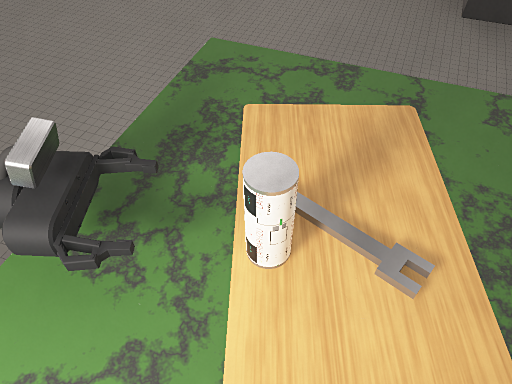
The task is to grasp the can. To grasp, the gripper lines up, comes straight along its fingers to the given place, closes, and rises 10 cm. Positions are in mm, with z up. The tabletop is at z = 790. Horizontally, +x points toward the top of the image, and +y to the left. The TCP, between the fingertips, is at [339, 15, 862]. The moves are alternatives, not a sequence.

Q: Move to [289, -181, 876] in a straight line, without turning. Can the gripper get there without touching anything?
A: No.

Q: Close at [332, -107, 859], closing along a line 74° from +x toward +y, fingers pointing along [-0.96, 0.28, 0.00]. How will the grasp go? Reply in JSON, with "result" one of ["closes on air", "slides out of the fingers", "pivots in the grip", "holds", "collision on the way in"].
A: {"result": "holds"}

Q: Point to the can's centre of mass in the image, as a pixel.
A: [269, 214]
